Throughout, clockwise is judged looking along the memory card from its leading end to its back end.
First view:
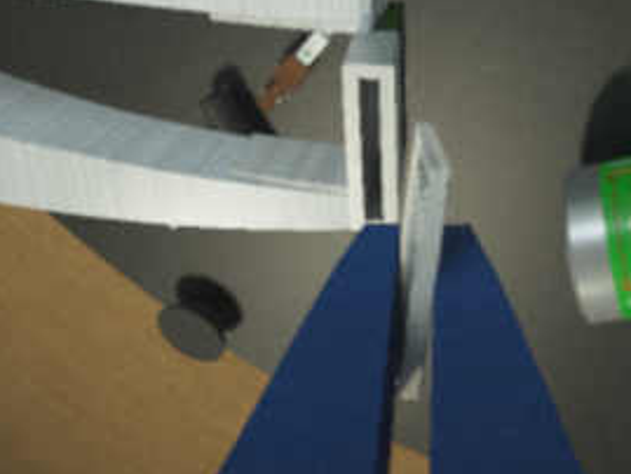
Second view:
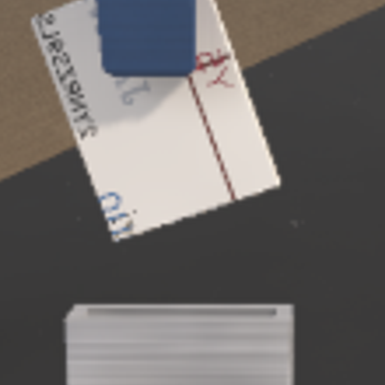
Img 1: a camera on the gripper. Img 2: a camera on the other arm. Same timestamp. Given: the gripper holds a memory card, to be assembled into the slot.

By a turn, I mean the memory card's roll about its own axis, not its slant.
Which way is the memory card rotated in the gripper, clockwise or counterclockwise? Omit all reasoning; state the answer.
counterclockwise
